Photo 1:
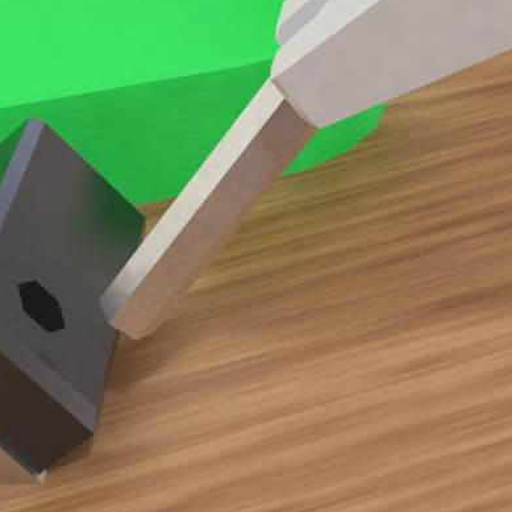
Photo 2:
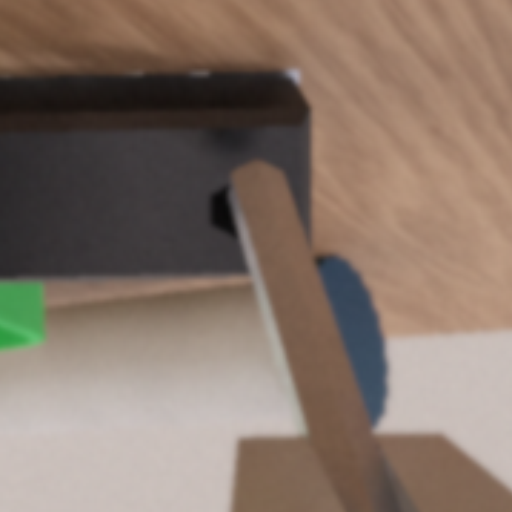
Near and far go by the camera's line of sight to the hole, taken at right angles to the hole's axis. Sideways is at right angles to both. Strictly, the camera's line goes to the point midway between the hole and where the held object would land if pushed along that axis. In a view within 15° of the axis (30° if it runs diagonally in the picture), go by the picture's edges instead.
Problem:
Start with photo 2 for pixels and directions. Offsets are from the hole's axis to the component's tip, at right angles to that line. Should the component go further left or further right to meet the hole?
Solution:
left
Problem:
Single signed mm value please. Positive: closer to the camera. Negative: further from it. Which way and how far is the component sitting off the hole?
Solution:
5.6
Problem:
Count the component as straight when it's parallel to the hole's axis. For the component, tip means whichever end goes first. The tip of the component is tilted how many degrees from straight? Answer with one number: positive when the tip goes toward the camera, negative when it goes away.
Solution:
+12°
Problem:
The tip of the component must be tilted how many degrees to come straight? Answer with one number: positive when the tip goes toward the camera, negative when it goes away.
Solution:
-12°
